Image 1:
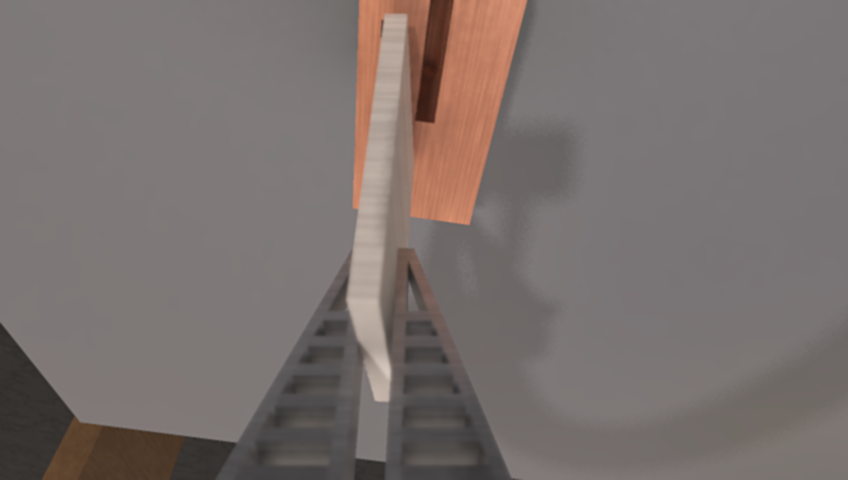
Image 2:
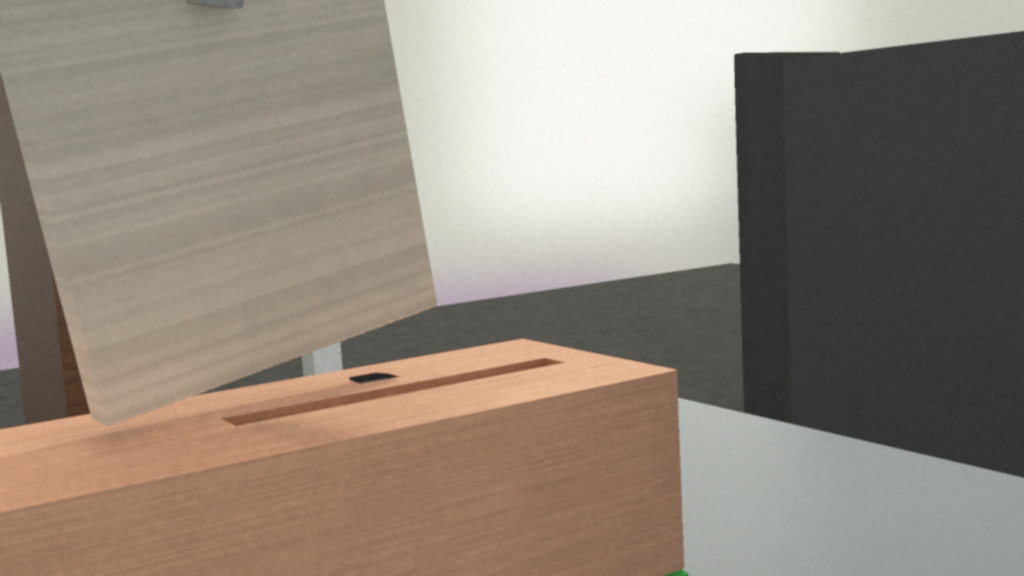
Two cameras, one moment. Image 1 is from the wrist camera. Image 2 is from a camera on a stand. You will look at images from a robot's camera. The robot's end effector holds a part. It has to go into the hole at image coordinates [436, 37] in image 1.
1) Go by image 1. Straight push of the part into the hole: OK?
Not yet. Swing the part's back end 4 deg left and 9 deg toward the camera, pivoting on its leading end. Roll it 7 deg clockwise, as seen from its back end. Move the part 8 mm right and 20 mm toward the camera. Then push it straight in.
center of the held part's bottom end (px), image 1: (401, 99)
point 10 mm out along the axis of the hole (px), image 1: (434, 54)
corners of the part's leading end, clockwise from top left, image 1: (384, 13), (407, 13), (414, 164), (397, 164)
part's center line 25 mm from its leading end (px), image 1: (395, 158)
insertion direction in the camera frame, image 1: [0.09, -0.74, 0.66]
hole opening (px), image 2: (406, 388)
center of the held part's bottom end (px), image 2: (280, 358)
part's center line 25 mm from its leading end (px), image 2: (250, 216)
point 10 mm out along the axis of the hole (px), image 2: (402, 332)
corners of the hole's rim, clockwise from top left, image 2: (220, 418), (545, 357), (566, 362), (235, 426)
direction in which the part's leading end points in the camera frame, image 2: [0.15, 0.96, 0.26]
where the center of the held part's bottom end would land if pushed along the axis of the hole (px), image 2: (283, 399)
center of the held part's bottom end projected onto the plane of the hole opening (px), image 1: (403, 87)
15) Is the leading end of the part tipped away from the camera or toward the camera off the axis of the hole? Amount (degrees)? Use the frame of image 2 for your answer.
7 deg away
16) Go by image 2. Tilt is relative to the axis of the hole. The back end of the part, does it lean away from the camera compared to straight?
No
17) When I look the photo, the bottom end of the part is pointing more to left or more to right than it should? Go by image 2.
right
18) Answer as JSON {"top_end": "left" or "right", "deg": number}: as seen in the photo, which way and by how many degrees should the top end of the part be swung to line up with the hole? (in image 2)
{"top_end": "right", "deg": 7}
